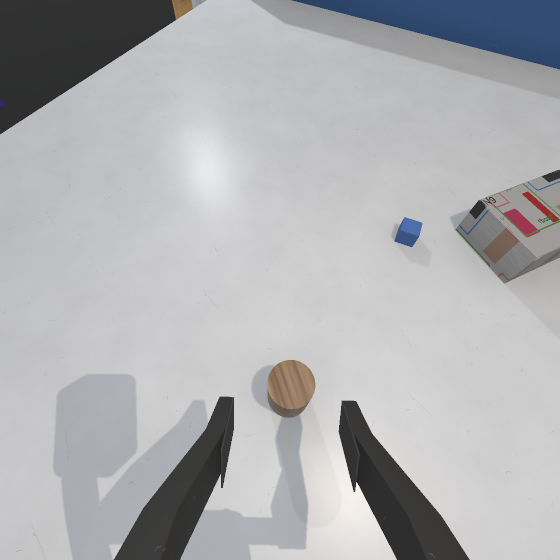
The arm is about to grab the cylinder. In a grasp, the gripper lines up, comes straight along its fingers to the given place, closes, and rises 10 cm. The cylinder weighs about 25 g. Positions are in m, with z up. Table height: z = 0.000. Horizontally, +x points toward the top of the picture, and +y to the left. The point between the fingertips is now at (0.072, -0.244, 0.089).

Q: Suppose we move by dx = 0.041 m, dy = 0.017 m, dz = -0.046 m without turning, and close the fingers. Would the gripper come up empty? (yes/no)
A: yes
